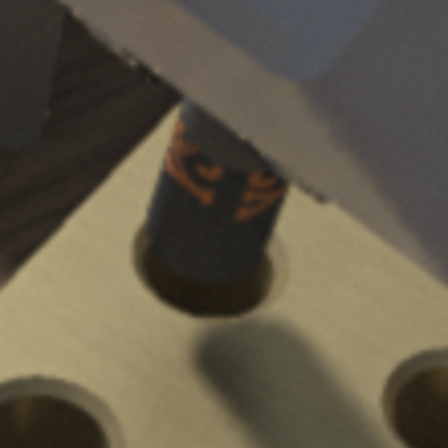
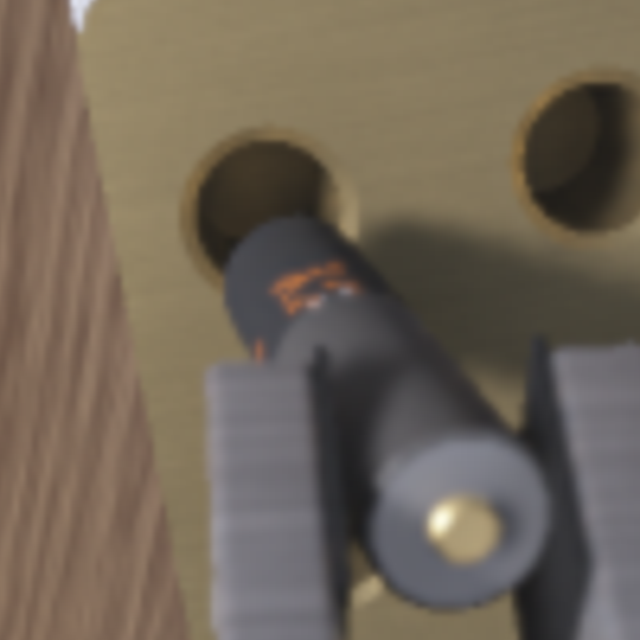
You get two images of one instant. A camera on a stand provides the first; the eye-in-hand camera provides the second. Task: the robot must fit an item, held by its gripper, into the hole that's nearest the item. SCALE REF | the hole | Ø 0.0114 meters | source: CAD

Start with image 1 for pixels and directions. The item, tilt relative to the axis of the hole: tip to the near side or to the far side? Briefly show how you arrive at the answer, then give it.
If it were straight, the item would be seen about 41° from end-on
It's seen about 30° from end-on
Its back end leans 41 - 30 = 11° to the near side, so its tip points to the far side
Answer: far side
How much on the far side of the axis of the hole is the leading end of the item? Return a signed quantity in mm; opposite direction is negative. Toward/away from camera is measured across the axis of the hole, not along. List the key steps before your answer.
Tip at [206, 230], hole at [210, 260]
Gap along the axis ≈ 8.2 mm
Pushed straight in, it lands at [192, 292]
Its miss has a component of 35.0 px to the near side
Scale that way ≈ 8.9 px/mm
Offset = 35.0 / 8.9 = 3.9 mm
Answer: -3.9
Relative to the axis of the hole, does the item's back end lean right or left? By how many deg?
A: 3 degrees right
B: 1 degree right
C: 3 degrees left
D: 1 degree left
A
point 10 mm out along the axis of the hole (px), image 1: [228, 184]
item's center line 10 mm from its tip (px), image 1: [227, 172]
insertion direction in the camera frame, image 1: [-0.04, 0.62, 0.78]
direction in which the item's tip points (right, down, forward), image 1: [-0.04, 0.46, 0.89]
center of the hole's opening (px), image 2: [269, 218]
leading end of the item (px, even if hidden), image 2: [293, 285]
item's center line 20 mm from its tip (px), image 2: [357, 375]
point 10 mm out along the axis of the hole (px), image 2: [276, 236]
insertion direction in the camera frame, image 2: [-0.05, -0.31, 0.95]
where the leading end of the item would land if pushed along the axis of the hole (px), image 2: [287, 268]
